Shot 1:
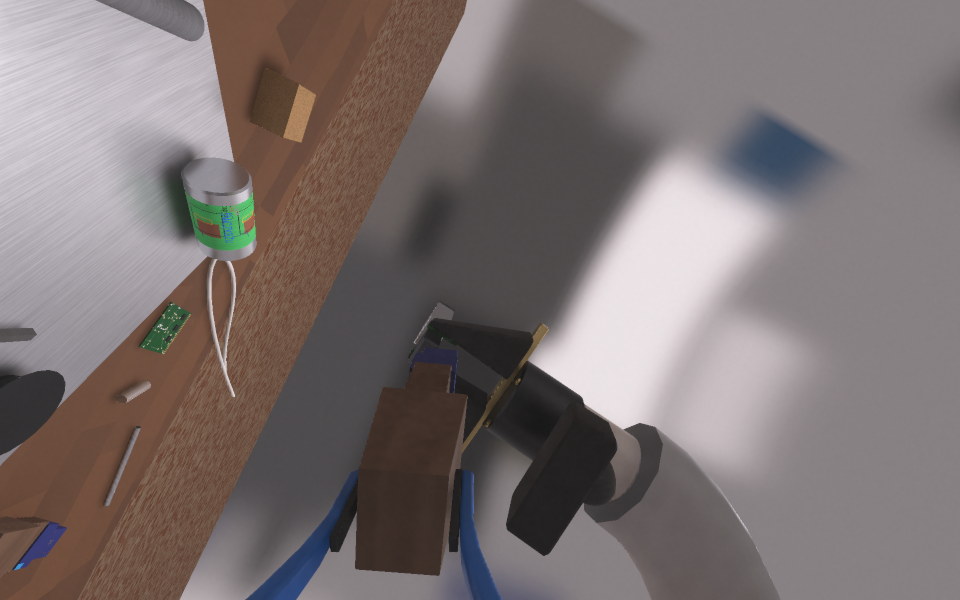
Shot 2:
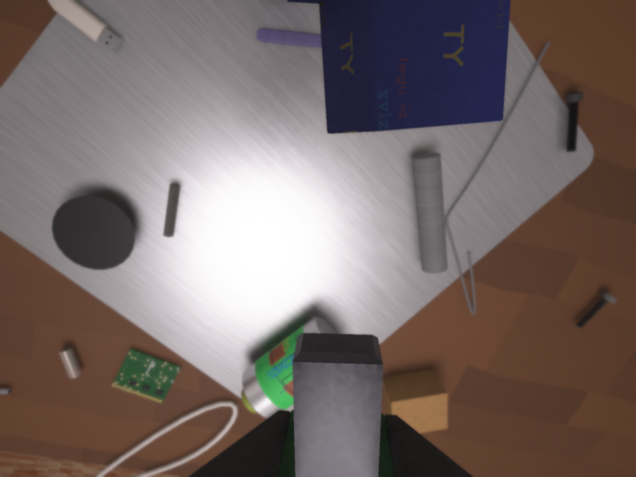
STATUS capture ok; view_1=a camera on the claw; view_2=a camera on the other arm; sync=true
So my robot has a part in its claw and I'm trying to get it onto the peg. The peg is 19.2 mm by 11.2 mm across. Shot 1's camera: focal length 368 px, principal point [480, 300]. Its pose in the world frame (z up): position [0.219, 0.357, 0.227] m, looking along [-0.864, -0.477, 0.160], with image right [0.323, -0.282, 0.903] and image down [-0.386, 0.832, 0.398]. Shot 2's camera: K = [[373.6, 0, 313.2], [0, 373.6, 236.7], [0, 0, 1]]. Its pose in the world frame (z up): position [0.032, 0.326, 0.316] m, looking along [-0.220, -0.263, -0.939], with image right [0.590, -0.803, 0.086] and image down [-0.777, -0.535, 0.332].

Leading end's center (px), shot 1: [439, 372]
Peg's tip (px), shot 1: [423, 354]
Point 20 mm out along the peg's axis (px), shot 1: [418, 365]
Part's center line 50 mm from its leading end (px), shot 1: [424, 428]
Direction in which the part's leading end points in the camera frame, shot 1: [0.00, -0.22, 0.98]
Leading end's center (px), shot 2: [411, 127]
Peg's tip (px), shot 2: [337, 342]
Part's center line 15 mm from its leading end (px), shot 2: [411, 28]
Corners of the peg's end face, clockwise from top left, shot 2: [303, 332], [372, 334], [375, 353], [300, 351]
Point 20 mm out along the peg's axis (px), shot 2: [338, 258]
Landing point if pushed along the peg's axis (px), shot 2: [398, 367]
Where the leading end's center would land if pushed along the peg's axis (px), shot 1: [445, 346]
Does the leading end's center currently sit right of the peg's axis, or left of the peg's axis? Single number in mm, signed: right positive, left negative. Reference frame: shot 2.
12.8
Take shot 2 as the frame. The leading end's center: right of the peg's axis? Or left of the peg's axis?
Right
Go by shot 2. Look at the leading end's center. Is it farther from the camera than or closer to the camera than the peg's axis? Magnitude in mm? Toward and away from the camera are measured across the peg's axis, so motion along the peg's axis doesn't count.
Closer, 7.8 mm
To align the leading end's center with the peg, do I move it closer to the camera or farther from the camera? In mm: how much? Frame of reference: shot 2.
Farther, 7.8 mm
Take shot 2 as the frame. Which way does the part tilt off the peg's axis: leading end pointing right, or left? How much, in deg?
Right, 4 degrees
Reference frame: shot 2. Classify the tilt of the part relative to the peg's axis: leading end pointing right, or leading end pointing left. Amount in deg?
Right, 4 degrees
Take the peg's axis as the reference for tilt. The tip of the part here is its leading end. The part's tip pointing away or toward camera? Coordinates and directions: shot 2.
away
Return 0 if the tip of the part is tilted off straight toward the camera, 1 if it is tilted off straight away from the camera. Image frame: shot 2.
1
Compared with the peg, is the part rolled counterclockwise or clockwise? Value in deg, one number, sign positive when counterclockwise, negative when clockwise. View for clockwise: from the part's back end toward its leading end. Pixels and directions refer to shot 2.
28
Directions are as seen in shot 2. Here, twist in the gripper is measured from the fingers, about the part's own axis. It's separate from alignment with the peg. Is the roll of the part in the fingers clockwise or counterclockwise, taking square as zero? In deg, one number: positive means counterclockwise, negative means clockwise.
-5
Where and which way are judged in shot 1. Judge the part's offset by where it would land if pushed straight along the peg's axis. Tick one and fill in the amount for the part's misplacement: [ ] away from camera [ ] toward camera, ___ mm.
Toward camera, 9.7 mm
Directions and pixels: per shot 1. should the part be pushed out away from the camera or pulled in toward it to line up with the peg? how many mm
pushed out away from the camera, 9.7 mm
